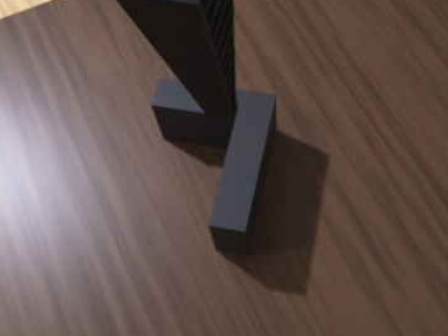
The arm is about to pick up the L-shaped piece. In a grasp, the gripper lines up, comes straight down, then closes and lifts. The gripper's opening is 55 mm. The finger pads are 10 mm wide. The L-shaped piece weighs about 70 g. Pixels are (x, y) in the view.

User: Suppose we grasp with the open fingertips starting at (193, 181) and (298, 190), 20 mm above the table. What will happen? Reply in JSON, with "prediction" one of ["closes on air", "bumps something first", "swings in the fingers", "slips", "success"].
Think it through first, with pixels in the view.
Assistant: Way in: clear.
The fingers overlap it by 14 mm from their tips.
Width at the pads: 18 mm
Once gripped, the pads press on it head-on.
Weight: about 70 g
Center of mass: (229, 151), 24 mm horizontally from the middle of where it's gripped
The pads can hold that.
Answer: {"prediction": "success"}
